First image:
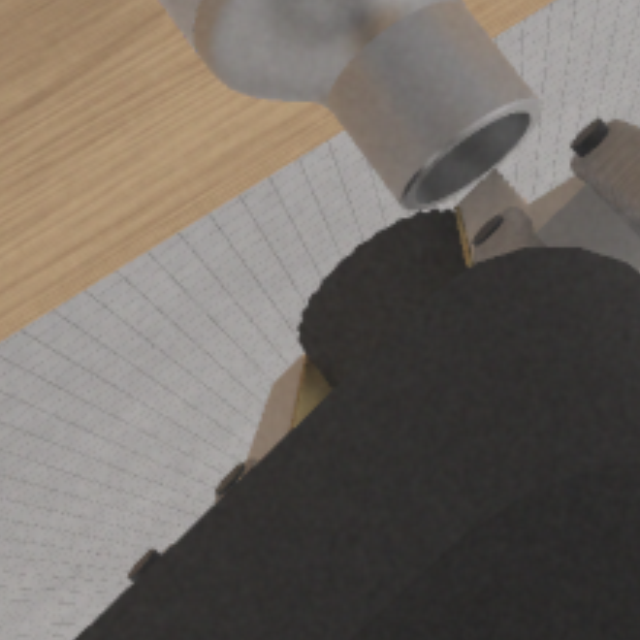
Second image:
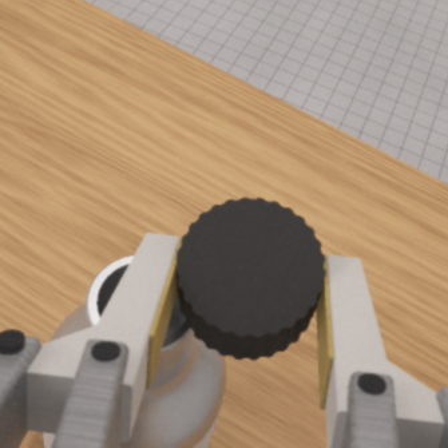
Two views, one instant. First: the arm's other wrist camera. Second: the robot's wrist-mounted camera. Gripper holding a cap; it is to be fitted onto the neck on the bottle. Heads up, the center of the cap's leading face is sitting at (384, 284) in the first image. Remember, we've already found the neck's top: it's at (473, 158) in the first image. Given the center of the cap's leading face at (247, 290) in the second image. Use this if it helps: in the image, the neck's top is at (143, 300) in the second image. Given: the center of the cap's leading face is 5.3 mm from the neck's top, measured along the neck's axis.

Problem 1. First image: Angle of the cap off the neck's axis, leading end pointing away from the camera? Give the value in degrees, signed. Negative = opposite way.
11
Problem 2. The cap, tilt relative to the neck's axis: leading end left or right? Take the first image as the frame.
Left
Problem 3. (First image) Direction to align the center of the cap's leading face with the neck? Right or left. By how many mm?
Right, 21 mm
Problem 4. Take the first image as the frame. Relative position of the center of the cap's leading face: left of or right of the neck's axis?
Left
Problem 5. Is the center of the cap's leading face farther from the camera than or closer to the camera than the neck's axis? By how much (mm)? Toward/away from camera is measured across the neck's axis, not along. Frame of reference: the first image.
Farther, 7 mm
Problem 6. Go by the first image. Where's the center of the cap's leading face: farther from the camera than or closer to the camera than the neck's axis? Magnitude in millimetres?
Farther, 7 mm
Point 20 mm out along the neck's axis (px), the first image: (558, 271)
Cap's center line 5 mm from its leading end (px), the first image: (404, 309)
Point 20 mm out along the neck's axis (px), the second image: (150, 248)
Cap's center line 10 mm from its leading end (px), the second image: (250, 272)
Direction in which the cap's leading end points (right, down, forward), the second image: [-0.06, 0.56, 0.83]
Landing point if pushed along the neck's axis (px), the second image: (244, 303)
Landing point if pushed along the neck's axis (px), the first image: (364, 255)
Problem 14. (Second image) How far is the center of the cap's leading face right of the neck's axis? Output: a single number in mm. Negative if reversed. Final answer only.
22
